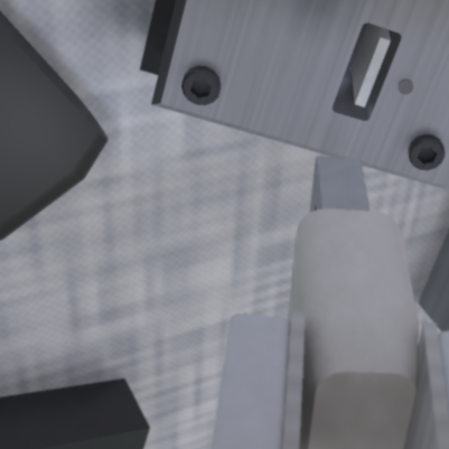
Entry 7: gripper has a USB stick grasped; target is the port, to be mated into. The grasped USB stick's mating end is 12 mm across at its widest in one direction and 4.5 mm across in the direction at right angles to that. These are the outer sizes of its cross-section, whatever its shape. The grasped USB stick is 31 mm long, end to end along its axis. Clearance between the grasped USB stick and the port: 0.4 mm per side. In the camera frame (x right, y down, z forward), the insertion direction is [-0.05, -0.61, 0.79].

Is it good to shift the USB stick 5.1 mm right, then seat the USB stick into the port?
Not yet. Swing the USB stick's rear end 2° left, pivoting on its tip. Twist it 13° clockwise, as seen from its rear end. Then make that move, and slide it straight in.
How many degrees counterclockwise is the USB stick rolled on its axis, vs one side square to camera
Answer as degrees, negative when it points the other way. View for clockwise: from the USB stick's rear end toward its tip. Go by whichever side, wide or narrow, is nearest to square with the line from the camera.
-12
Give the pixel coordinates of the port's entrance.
[366, 73]
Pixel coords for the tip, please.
[332, 208]
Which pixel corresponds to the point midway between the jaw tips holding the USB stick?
[351, 395]
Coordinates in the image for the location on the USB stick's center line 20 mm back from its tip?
[347, 339]
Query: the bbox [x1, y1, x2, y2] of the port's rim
[330, 21, 403, 122]
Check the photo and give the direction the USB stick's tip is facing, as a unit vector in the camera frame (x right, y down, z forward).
[-0.08, -0.62, 0.78]
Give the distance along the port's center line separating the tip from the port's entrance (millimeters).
31.5
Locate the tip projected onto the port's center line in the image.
[383, 205]
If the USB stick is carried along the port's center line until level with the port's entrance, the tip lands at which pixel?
[325, 75]
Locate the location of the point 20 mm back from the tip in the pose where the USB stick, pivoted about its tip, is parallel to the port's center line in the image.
[338, 337]
